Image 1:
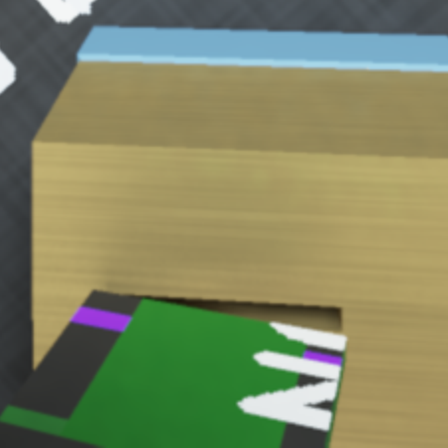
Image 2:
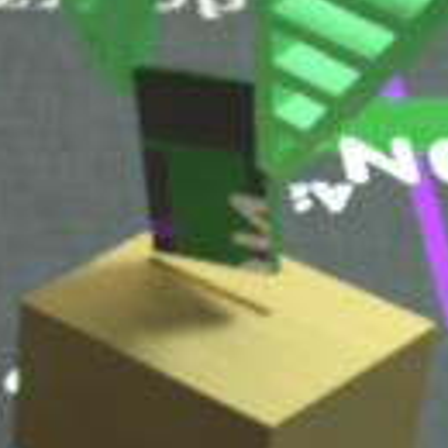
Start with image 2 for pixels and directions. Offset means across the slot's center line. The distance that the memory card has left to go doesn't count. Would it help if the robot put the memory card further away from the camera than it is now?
No

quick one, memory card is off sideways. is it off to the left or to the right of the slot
to the right

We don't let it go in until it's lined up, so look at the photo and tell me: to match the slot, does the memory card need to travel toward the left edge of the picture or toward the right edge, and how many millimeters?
Toward the left edge, 0.8 mm

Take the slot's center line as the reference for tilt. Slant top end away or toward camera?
toward

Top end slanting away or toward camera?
away

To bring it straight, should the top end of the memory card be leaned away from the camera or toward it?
Lean it 7 degrees toward the camera.

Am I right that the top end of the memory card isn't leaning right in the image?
Yes

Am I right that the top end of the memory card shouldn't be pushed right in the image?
No

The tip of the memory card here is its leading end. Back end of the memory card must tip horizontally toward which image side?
Right
